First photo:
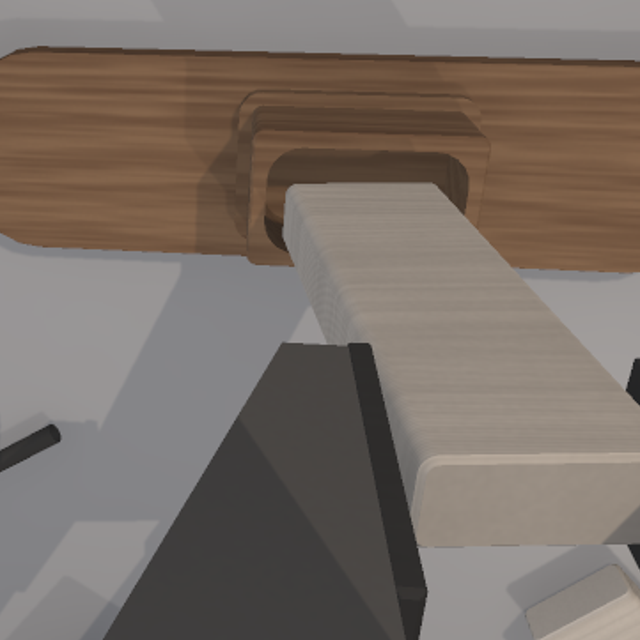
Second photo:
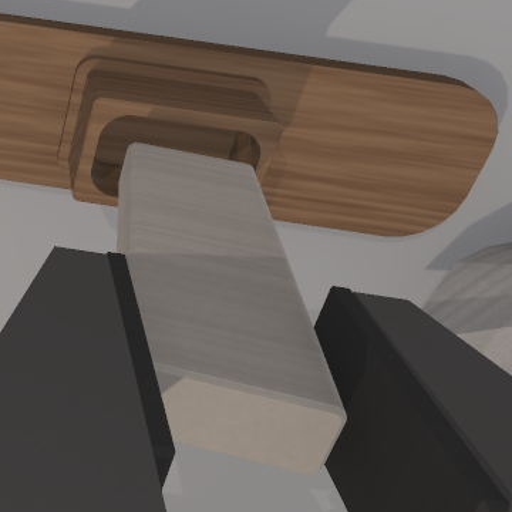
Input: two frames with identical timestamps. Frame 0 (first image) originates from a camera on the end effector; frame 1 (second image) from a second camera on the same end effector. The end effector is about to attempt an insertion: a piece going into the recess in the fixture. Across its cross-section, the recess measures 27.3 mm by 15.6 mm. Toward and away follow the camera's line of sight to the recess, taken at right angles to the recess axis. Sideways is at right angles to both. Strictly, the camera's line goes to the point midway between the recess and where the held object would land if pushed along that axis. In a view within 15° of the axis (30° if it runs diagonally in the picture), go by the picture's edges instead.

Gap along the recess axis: 3.8 mm
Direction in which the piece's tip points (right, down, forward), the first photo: [-0.03, -0.43, 0.90]
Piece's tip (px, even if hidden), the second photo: [184, 175]
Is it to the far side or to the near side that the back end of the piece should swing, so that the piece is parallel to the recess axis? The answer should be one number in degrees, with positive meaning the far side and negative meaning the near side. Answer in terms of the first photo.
-5
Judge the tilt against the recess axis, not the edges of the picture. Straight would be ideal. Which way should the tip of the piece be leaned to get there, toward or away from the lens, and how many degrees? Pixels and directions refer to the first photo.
Away from the lens, 5°
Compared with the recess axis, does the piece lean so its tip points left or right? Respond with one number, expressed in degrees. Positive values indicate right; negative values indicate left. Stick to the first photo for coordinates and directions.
-6
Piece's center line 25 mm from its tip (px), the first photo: [413, 296]
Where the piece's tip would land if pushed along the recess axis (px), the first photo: [356, 203]
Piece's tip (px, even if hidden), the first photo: [359, 212]
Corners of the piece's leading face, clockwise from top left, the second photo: [131, 143], [251, 166], [237, 208], [120, 184]
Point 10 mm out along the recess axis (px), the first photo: [373, 229]
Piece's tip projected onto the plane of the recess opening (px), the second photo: [180, 166]
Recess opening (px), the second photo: [173, 164]
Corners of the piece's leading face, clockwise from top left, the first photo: [289, 185], [435, 185], [426, 238], [285, 239]
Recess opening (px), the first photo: [364, 204]
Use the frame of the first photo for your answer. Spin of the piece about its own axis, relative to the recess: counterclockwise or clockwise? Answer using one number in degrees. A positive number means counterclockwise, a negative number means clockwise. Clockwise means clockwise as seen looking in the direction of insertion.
0
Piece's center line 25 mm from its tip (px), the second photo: [196, 246]
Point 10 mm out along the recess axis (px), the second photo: [184, 191]
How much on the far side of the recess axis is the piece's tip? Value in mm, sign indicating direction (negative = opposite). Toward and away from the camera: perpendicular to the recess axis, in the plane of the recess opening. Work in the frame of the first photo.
-0.5
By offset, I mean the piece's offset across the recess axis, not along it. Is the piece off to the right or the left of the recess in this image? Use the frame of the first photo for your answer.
The left
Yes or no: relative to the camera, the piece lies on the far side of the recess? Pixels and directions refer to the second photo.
Yes
